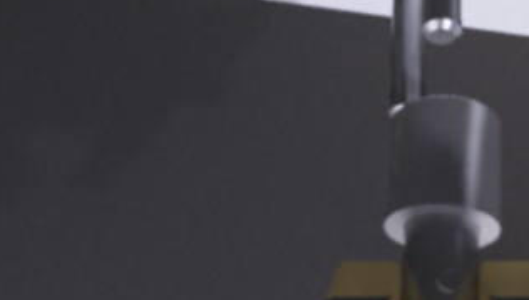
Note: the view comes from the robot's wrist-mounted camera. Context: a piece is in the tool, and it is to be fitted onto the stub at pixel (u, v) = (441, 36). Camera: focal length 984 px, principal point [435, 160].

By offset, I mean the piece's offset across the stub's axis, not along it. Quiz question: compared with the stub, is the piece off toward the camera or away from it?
Away from it
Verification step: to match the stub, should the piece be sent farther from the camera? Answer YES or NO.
NO
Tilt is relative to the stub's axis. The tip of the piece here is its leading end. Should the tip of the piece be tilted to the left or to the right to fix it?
The tip should be tilted to the left.
